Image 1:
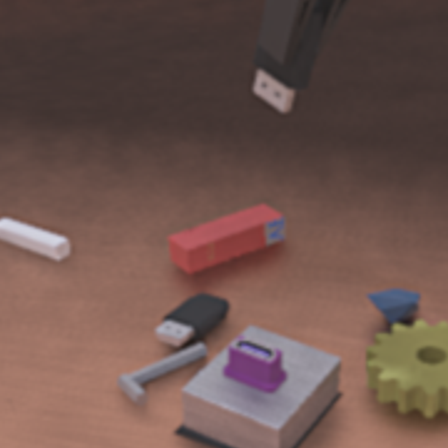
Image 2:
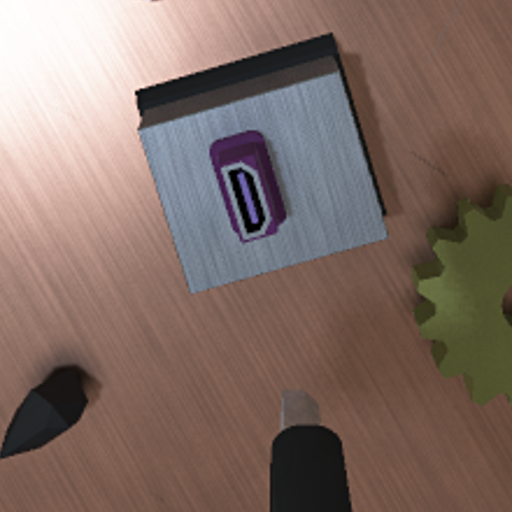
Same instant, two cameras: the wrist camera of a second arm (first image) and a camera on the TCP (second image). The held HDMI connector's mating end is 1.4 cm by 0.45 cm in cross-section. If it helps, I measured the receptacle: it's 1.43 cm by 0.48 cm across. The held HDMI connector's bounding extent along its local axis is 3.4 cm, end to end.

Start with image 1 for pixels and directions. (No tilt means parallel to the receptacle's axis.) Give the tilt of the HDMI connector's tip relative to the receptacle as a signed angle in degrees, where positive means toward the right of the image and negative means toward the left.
-8.8°
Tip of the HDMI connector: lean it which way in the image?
Right
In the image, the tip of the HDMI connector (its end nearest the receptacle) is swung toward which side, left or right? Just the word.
left
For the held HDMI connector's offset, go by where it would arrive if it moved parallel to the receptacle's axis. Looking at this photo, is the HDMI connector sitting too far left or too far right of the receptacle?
It's sitting too far right.
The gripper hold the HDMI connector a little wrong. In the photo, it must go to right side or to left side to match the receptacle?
Left side
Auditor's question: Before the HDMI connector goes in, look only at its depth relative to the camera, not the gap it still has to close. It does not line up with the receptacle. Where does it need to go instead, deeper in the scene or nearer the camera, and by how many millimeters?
Nearer the camera, 5.6 mm
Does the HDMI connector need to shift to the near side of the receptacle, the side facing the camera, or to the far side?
near
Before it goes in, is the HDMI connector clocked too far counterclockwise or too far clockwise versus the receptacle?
clockwise
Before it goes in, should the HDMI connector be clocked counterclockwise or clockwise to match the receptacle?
counterclockwise
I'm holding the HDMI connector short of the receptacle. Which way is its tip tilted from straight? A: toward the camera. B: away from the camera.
B
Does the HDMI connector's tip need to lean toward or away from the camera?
It needs to lean toward the camera.
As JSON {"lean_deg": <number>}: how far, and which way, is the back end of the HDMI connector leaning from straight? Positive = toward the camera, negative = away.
{"lean_deg": 7.7}
